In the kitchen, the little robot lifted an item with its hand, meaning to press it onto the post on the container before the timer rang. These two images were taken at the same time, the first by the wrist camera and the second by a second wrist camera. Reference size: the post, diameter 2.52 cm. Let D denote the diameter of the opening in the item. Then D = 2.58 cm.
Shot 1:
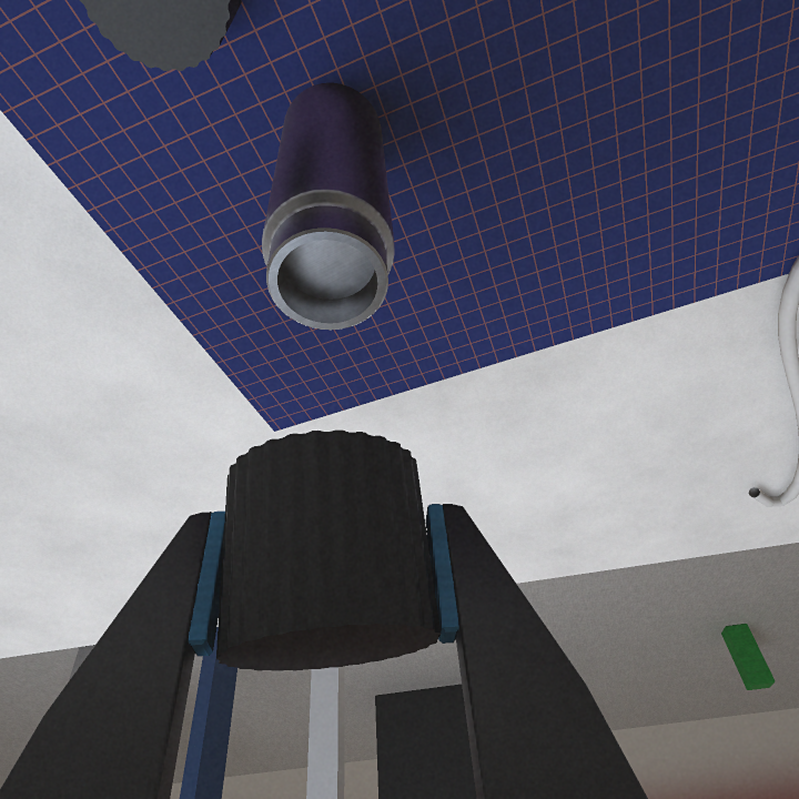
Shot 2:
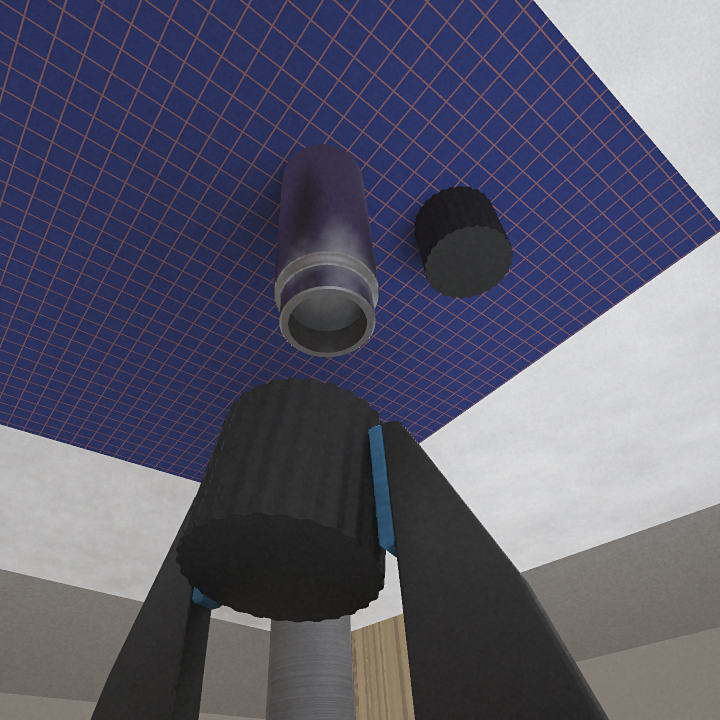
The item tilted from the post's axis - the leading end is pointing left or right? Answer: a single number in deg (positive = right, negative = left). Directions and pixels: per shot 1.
-4
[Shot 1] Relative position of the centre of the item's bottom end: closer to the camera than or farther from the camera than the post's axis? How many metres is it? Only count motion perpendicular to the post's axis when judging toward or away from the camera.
farther, 0.0099 m
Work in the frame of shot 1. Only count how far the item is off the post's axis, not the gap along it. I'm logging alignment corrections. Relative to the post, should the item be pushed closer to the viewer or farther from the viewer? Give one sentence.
It should be pushed closer to the viewer.
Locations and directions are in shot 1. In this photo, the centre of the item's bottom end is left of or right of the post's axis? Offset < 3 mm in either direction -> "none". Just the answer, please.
none
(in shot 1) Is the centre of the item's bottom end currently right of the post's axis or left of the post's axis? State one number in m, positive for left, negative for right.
-0.0005
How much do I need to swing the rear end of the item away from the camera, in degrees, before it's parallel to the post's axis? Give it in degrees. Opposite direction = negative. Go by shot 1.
-10
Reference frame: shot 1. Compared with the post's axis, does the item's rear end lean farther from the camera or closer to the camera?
farther
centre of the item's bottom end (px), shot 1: (324, 477)
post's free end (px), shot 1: (327, 284)
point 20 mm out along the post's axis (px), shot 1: (325, 348)
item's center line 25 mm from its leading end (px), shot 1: (331, 633)
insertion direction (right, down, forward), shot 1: [-0.07, -0.72, 0.69]
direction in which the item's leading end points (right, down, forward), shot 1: [-0.11, -0.83, 0.54]
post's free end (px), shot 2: (327, 325)
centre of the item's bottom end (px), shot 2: (306, 439)
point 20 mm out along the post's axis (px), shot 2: (329, 382)
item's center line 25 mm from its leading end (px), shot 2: (283, 560)
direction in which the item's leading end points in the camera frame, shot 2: [0.07, -0.63, 0.78]
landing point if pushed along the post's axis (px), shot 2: (307, 300)
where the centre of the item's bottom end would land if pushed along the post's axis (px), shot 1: (329, 321)
